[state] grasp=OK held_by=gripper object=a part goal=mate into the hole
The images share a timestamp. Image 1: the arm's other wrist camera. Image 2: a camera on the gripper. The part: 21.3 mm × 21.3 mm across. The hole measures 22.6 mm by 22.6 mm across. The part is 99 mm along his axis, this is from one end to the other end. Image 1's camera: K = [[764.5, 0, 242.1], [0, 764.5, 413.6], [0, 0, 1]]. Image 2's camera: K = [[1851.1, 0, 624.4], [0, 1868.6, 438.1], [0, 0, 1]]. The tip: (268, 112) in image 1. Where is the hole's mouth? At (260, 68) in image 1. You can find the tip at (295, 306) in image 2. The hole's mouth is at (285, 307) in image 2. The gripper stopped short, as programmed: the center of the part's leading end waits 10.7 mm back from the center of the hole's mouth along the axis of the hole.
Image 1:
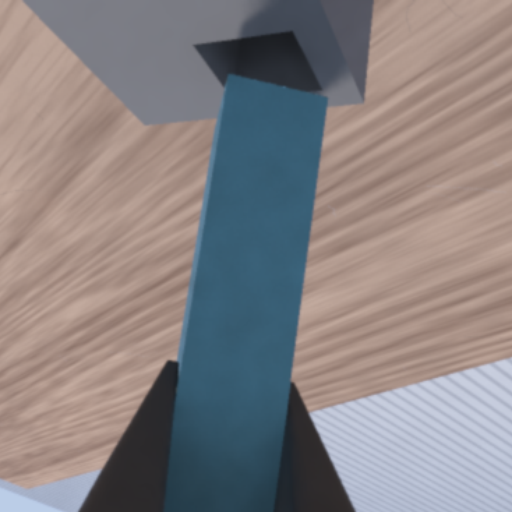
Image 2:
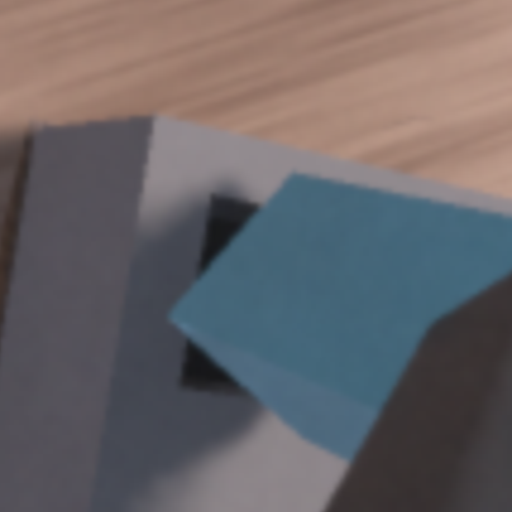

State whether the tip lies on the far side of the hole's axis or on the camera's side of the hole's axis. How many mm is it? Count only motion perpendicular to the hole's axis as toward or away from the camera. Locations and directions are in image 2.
Camera's side, 3.1 mm
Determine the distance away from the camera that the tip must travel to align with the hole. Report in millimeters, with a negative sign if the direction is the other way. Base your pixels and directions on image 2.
+3.1
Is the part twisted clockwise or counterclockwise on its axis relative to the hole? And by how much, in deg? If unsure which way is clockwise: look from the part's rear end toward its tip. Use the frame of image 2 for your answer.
Clockwise, 31.1 deg
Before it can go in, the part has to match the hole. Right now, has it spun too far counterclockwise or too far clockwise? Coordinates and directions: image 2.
clockwise
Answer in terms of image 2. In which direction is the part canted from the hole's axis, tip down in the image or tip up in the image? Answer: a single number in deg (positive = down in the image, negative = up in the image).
-4.7
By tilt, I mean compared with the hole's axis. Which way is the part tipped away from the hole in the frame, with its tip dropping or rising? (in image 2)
rising
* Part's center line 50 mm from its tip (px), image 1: (236, 329)
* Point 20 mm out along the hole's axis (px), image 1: (250, 153)
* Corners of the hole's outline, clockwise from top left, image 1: (192, 44), (292, 30), (322, 90), (232, 100)
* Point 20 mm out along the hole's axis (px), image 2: (353, 317)
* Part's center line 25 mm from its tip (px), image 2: (385, 338)
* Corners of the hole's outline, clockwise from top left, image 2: (211, 193), (386, 231), (355, 415), (178, 387)
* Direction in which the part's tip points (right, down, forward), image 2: [-0.52, -0.19, 0.83]
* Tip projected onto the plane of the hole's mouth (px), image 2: (261, 301)
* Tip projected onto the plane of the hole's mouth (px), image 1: (273, 67)
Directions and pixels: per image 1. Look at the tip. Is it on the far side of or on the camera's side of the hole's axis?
Camera's side
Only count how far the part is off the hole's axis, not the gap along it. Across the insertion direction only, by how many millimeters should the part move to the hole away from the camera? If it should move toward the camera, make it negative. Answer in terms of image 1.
+1.1 mm
